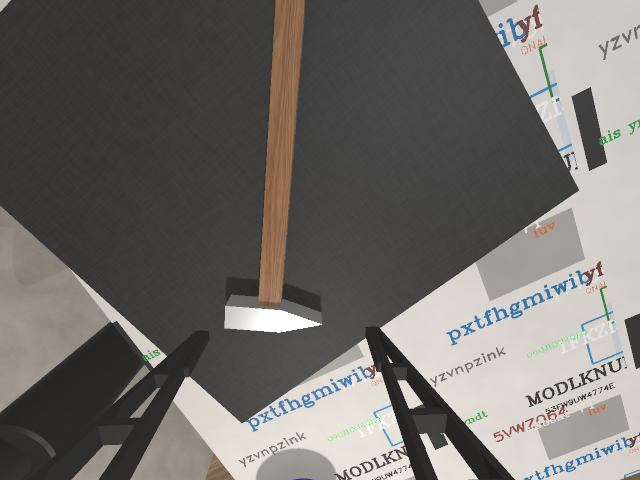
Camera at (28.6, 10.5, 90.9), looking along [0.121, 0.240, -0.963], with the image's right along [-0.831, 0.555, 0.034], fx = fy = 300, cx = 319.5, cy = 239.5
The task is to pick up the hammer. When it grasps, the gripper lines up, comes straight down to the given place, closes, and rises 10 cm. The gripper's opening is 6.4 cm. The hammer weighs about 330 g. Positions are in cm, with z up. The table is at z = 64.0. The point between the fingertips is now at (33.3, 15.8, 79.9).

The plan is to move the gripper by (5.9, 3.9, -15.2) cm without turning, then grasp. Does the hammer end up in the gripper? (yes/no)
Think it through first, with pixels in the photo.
Open fingertips: (238, 304) and (305, 302)
Their height above the table: 0.7 cm
Way in: a finger hits the hammer at (233, 314).
Answer: no
